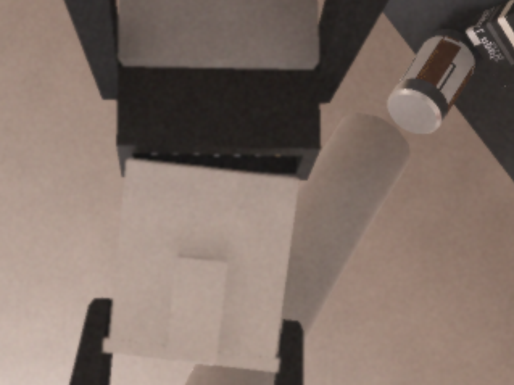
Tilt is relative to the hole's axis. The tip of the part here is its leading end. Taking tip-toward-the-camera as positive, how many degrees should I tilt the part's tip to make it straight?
-17 degrees
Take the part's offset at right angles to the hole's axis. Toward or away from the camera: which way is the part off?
Toward the camera
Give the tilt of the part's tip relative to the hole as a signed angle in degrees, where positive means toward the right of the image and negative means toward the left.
+7°
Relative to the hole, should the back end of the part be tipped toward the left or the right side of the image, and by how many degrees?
Toward the right side, 7 degrees
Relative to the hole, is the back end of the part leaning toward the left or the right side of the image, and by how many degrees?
Toward the left side, 7 degrees
